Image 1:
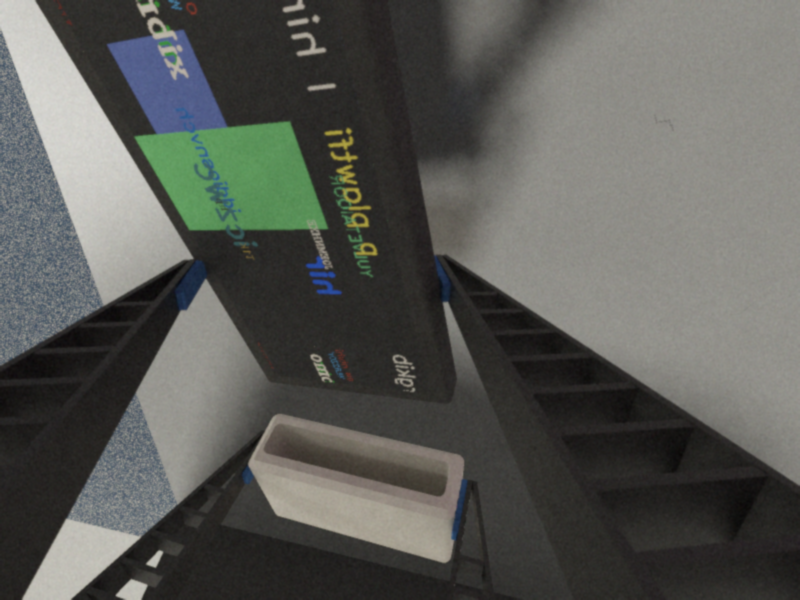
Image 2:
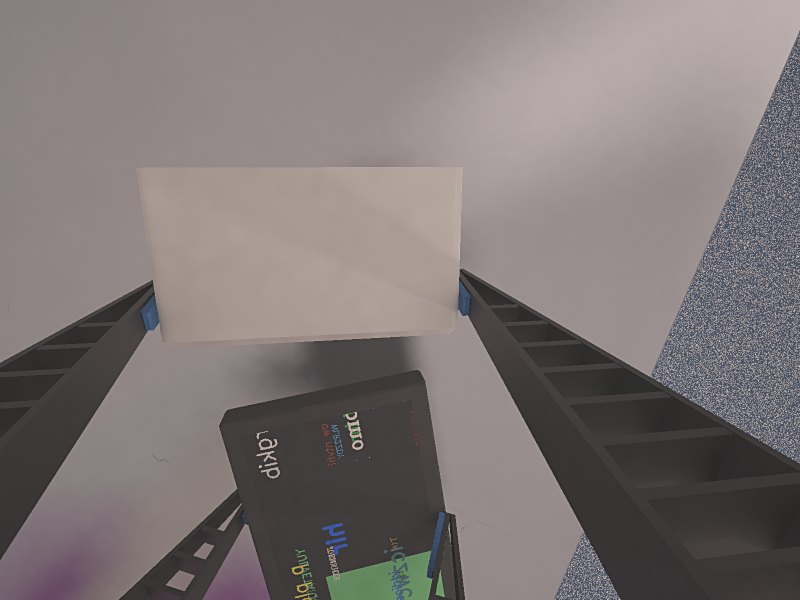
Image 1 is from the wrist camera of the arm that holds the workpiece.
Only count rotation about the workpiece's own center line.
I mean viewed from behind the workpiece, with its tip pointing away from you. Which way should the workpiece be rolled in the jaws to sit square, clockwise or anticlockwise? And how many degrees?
23 deg anticlockwise
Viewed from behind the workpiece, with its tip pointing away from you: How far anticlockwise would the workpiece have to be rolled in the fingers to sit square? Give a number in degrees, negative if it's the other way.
23
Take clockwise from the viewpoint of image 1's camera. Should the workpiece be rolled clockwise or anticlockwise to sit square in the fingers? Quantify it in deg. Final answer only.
23 deg anticlockwise
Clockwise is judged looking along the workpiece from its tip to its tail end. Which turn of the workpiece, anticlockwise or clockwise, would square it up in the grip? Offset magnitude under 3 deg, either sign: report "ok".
Clockwise
